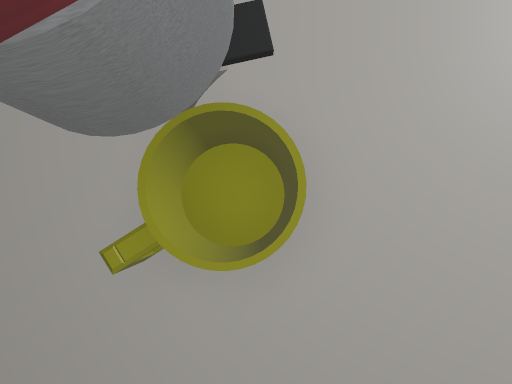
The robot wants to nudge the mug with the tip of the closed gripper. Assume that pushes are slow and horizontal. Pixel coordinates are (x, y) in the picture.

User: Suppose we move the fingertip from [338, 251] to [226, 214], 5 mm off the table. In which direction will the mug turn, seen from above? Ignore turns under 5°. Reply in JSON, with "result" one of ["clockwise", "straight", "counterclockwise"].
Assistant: {"result": "clockwise"}
